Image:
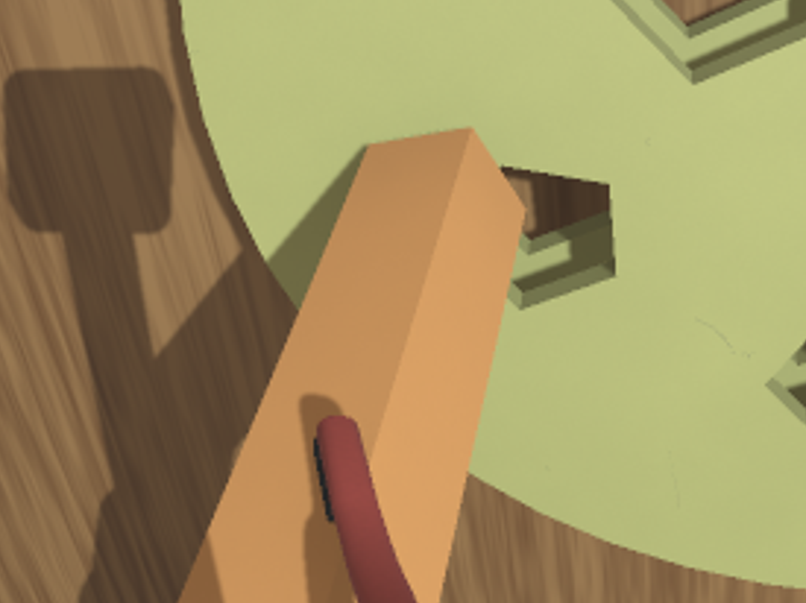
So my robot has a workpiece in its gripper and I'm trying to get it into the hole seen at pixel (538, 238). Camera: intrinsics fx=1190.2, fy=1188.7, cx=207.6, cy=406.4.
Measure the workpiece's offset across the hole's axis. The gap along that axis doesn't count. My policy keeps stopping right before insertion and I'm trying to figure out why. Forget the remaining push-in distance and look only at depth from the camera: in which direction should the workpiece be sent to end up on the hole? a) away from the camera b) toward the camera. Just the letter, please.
a

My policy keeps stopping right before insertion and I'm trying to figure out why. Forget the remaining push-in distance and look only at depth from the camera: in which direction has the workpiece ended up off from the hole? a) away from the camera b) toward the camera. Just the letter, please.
b

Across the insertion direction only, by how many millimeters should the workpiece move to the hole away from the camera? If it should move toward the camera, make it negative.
+7.0 mm

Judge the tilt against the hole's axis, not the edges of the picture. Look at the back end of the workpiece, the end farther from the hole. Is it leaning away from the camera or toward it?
Away

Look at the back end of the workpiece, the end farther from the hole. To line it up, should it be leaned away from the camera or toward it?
Toward it

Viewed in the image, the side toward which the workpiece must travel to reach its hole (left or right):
Right

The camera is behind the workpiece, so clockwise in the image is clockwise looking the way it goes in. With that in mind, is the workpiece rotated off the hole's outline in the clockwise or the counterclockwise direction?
It's rotated off in the counterclockwise direction.

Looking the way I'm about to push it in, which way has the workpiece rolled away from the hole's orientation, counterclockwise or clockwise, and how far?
Counterclockwise, 22°.

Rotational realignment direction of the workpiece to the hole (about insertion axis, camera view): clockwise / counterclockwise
clockwise

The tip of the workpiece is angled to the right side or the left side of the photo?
It is angled to the right side.

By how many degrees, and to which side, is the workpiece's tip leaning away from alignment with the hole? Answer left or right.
2 degrees, right
